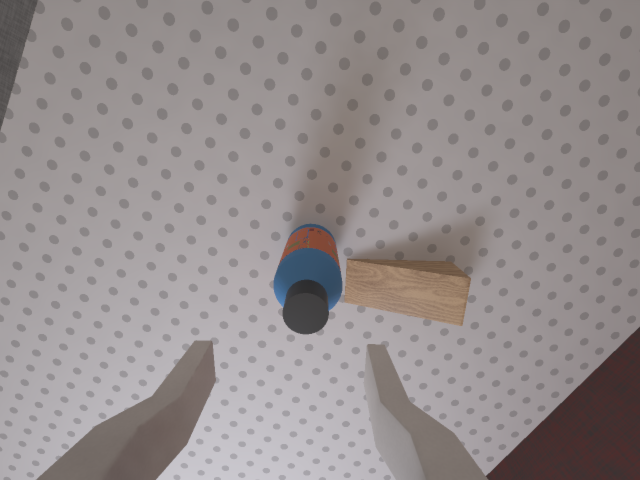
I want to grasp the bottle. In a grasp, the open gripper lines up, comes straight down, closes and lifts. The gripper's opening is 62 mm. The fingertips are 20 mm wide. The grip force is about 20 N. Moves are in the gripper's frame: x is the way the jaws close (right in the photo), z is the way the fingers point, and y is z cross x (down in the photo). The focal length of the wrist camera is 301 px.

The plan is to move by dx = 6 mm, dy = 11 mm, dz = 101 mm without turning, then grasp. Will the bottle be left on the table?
No.

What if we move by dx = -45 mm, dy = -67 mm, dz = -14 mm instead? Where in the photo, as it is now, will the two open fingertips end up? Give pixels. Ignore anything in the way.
[32, 201] and [238, 206]

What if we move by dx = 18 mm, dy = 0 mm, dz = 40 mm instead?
[273, 312] and [388, 315]

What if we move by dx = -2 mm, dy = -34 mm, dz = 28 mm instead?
[225, 259] and [357, 263]

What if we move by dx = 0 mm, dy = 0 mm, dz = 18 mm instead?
[227, 336] and [359, 338]
